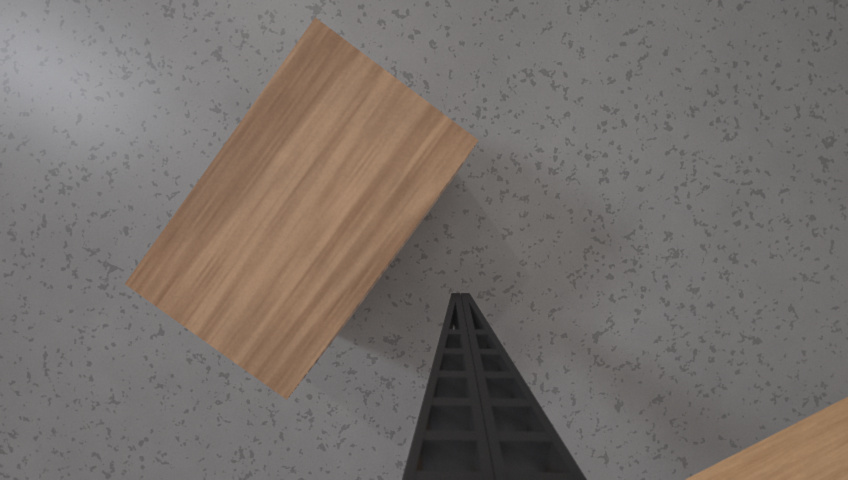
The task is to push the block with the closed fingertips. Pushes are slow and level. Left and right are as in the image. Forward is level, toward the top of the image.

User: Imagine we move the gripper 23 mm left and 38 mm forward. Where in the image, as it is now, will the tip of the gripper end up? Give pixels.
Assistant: (393, 194)

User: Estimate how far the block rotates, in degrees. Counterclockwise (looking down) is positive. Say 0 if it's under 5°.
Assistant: 17
